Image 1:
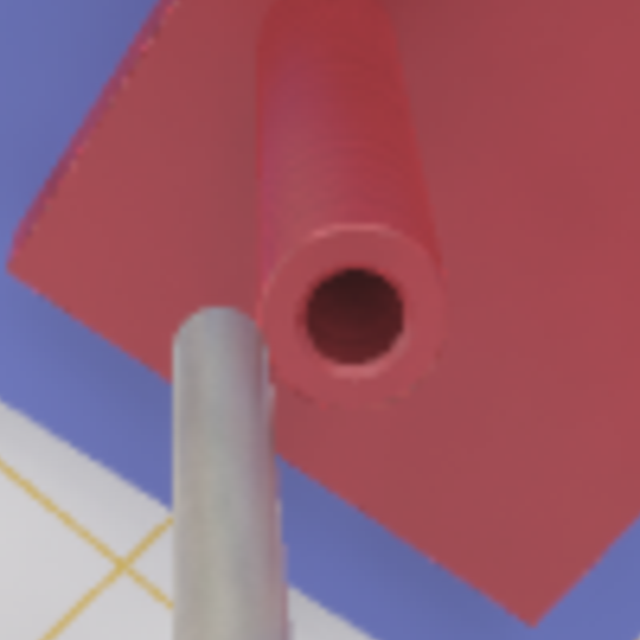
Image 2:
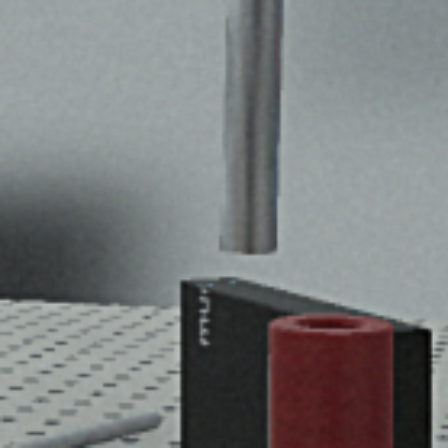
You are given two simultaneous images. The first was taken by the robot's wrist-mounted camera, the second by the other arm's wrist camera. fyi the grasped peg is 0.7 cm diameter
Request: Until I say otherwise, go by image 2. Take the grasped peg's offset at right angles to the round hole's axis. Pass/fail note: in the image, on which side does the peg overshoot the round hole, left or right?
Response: Left
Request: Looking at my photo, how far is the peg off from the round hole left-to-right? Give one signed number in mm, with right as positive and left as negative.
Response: -10.3 mm
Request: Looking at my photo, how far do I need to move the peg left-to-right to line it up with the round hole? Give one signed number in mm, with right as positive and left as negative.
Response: +10.3 mm
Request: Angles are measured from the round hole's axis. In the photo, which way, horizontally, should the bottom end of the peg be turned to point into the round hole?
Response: Right
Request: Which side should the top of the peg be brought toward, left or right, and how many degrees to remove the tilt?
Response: Left, 2°
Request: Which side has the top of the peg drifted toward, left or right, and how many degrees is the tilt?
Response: Right, 2°
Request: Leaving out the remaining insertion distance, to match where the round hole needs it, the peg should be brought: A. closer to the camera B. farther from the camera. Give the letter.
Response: B
